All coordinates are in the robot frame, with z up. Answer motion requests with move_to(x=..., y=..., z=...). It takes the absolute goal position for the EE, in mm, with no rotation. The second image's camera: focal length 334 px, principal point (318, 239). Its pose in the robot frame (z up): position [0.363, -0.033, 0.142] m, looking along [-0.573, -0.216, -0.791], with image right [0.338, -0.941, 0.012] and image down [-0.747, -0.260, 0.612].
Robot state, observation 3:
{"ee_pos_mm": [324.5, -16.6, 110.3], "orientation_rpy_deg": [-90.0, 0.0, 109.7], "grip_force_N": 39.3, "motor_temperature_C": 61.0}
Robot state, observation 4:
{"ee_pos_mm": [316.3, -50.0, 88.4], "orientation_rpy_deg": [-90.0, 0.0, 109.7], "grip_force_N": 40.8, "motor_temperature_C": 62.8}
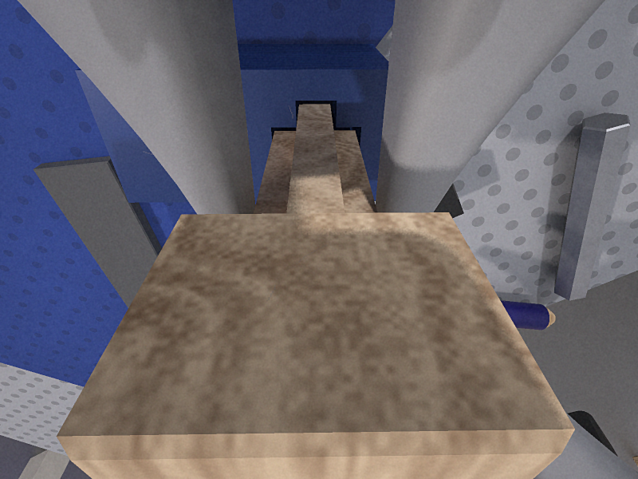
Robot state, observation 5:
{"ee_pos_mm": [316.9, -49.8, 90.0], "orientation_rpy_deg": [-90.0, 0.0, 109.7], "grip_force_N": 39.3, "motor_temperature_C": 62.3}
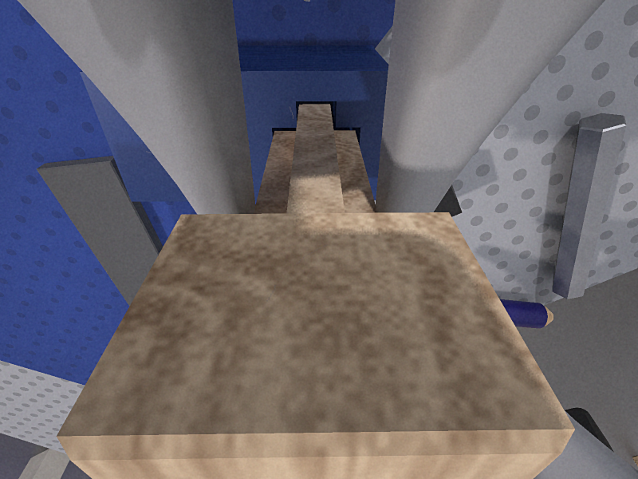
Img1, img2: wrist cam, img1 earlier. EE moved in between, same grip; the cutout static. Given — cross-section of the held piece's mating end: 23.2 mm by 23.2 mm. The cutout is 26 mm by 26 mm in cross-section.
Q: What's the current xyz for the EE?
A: [316.9, -49.8, 90.0]

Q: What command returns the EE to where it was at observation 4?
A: move_to(x=316.3, y=-50.0, z=88.4)

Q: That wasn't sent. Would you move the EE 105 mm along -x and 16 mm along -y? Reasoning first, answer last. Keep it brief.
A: Now at [316.9, -49.8, 90.0]
Move by [-105.0, -16.0, 0.0]
x: 316.9 - 105.0 = 211.9
y: -49.8 - 16.0 = -65.8
z: 90.0 + 0.0 = 90.0
So: move_to(x=211.9, y=-65.8, z=90.0)
